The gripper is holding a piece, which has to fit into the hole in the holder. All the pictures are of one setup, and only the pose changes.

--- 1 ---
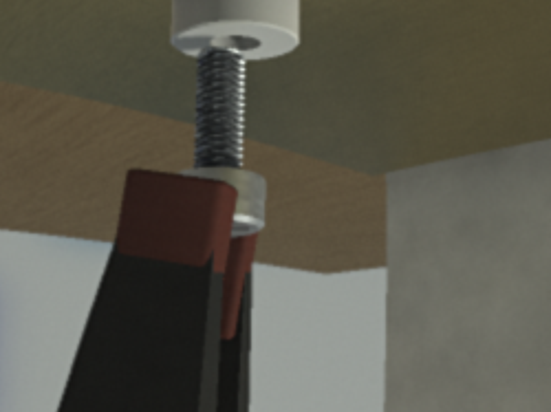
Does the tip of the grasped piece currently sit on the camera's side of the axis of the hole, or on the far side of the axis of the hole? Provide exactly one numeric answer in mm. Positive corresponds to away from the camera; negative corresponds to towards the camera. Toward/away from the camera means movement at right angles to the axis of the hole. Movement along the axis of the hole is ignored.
-1.4

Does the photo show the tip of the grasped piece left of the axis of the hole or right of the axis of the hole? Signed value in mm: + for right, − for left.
-2.4

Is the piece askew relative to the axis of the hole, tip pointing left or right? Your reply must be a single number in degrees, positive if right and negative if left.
1

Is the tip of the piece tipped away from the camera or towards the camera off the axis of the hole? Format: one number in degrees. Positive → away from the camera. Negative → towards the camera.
8
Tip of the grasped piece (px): (220,55)
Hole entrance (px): (235,43)
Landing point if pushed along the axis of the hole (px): (220,40)

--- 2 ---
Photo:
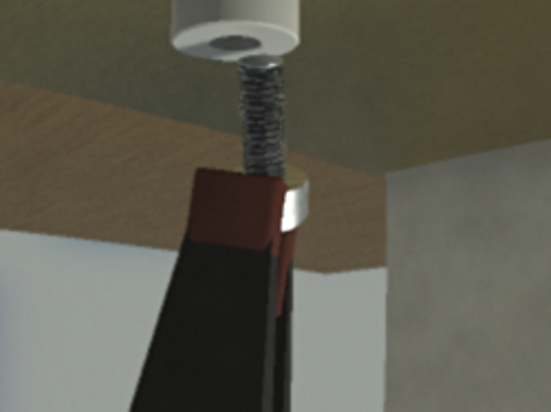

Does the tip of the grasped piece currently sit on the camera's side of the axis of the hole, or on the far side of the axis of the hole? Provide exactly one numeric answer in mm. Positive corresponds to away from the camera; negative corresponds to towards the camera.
-0.5

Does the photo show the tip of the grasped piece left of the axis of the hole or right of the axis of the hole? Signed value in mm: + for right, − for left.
4.2

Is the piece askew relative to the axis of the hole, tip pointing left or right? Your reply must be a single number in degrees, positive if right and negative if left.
-2

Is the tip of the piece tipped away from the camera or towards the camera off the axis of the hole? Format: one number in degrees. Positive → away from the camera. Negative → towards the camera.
-31
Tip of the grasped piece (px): (260,59)
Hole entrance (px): (235,43)
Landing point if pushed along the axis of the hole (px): (260,42)

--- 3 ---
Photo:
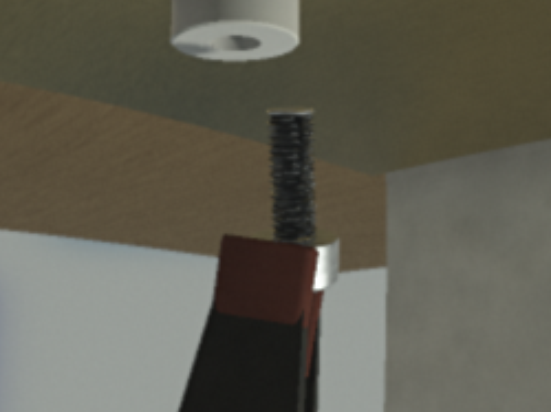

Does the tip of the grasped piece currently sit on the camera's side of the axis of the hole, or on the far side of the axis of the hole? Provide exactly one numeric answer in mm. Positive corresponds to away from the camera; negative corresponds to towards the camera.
-1.8

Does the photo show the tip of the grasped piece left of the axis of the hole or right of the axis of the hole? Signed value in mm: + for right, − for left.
9.1

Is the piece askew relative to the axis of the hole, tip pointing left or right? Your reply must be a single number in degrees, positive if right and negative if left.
-2

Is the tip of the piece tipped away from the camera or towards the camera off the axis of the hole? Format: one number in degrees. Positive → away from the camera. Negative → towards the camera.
-18
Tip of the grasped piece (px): (290,109)
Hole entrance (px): (235,43)
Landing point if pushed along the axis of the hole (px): (289,40)

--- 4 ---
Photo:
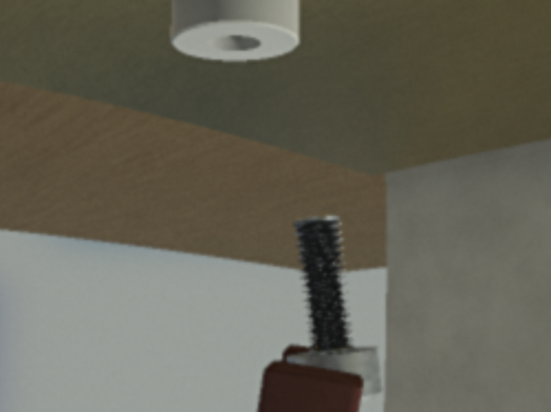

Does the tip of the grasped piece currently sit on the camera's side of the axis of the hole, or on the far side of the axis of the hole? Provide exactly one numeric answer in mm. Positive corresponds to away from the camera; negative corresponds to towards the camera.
-0.2

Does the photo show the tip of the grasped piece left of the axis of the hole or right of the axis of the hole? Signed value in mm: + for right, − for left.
13.3

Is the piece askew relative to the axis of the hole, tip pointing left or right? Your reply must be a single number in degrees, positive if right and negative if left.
-7

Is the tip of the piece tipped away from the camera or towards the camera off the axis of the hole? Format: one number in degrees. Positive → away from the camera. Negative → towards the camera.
3
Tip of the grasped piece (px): (316,218)
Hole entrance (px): (235,43)
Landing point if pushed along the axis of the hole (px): (314,43)
